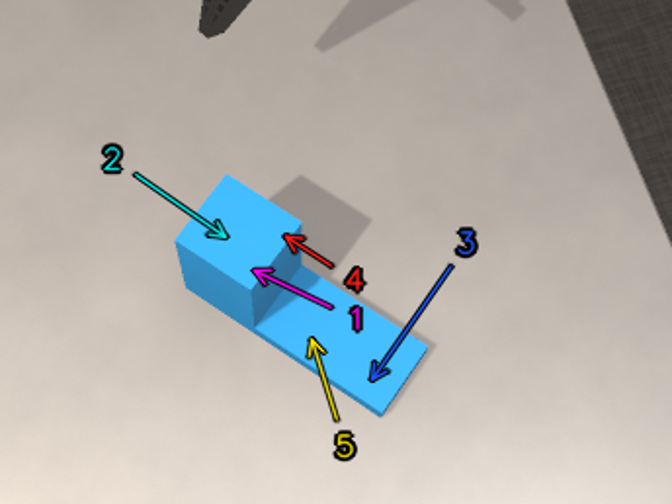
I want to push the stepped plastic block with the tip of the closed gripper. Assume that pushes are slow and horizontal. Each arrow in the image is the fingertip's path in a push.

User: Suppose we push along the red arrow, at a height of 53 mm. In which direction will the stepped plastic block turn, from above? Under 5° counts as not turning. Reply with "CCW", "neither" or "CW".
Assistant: CCW
